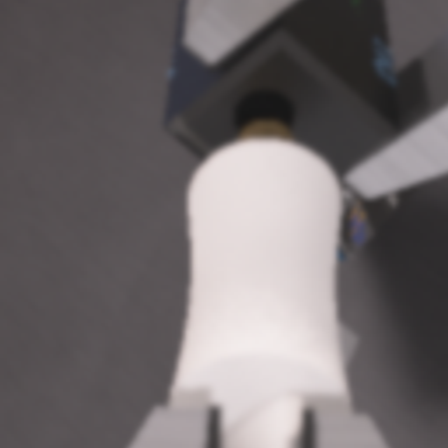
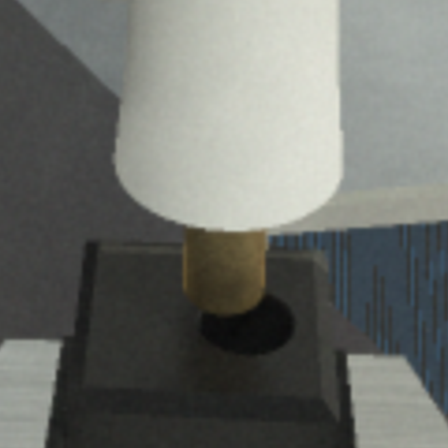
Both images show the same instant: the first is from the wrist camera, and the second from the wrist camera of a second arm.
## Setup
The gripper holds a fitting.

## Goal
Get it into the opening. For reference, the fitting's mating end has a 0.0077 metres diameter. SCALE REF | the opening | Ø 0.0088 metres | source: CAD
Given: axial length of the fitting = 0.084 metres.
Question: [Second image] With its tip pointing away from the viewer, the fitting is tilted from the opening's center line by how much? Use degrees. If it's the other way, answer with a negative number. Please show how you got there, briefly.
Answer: If it were straight, the fitting would be seen about 49° from end-on
It's seen about 49° from end-on
Its back end leans 49 - 49 = 0°
Answer: 0
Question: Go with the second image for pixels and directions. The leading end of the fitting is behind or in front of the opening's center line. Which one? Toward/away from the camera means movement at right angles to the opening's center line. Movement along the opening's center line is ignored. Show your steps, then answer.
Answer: The second image: tip at [223, 289], opening at [246, 321]
The first image: tip at [266, 141], opening at [264, 116]
Let g be the gap along the axis, d the offset away from the second image's camera, and s the offset to the right in the second image
s ≈ -2.3 mm
In the second image it looks 2.8 mm out along the axis: 0.75 g + 0.66 d + 0.01 s = 2.8
In the first image it looks 0.3 mm across the axis (right is positive): -0.71 d - 0.7 s = 0.3
Solving: g = 2.1 mm, d = 1.8 mm
Answer: behind
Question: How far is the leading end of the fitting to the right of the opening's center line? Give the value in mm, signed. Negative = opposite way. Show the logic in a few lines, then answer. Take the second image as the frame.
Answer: Tip at [223, 289], opening at [246, 321]
Gap along the axis ≈ 2.2 mm
Pushed straight in, it lands at [222, 306]
Its miss has a component of 23.8 px to the left
Scale that way ≈ 10.52 px/mm
Offset = 23.8 / 10.52 = 2.3 mm
Answer: -2.3
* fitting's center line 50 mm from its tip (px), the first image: [260, 376]
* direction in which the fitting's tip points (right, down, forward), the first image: [0.10, -0.52, 0.85]
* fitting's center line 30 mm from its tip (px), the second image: [232, 20]
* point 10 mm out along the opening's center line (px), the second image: [249, 238]
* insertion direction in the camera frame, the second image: [0.03, 0.86, 0.51]
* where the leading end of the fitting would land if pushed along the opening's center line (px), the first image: [266, 133]
